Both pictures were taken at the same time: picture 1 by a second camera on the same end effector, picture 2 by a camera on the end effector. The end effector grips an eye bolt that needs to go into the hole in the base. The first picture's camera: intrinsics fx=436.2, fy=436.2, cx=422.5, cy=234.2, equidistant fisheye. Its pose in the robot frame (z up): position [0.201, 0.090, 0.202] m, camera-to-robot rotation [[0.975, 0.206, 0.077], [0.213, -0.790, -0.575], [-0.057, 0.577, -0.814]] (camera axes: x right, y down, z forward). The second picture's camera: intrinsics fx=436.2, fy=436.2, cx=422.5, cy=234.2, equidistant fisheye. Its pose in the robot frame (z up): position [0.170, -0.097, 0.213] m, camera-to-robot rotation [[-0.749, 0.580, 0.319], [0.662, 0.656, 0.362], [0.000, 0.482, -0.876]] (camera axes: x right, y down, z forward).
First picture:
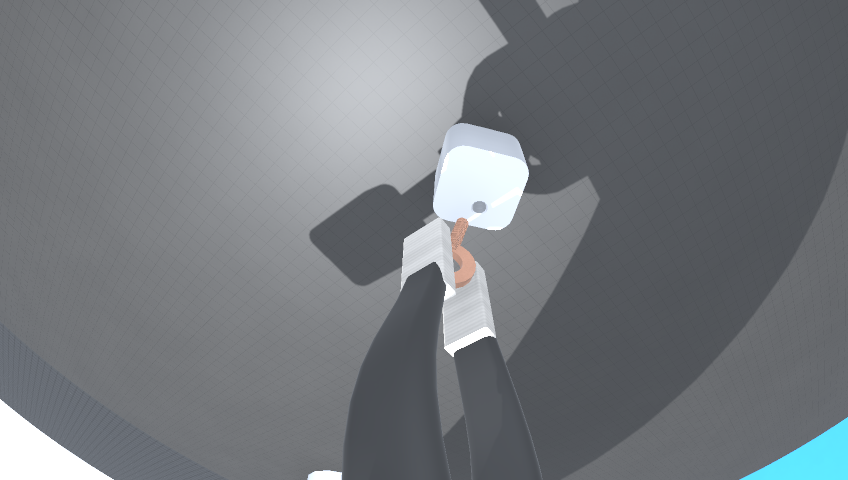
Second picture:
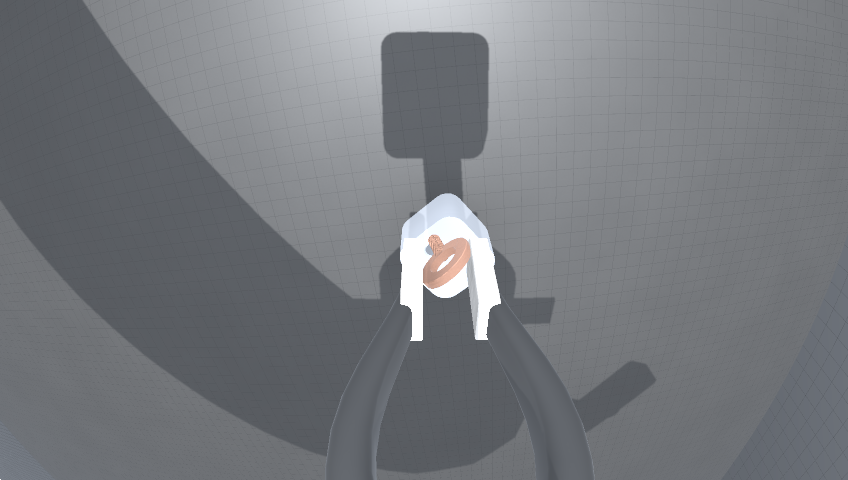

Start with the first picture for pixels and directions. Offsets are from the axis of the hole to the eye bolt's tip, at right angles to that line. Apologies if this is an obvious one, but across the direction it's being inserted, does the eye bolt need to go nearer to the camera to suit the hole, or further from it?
nearer
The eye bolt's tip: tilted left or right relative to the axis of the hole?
right
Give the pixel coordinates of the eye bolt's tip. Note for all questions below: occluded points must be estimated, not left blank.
[462, 222]
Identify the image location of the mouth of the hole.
[479, 208]
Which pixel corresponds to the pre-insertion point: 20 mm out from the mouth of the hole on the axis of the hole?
[481, 232]
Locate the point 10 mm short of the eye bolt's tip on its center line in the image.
[457, 234]
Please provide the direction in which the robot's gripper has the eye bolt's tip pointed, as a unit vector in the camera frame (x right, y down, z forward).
[0.30, -0.57, 0.77]
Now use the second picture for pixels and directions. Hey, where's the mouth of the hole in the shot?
[432, 250]
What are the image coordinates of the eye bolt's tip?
[434, 240]
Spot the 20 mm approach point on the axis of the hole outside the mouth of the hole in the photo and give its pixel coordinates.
[433, 272]
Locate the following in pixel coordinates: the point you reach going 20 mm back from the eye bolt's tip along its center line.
[441, 253]
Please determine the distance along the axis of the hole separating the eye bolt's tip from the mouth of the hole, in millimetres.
5.6
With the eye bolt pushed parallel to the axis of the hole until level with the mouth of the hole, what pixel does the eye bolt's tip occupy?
[433, 234]
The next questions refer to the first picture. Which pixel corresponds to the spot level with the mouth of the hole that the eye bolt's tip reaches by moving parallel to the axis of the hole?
[462, 216]
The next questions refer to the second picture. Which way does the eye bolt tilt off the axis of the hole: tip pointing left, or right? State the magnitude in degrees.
8° left
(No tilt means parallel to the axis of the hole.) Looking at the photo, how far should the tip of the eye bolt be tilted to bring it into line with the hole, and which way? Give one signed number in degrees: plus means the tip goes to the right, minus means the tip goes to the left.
8°
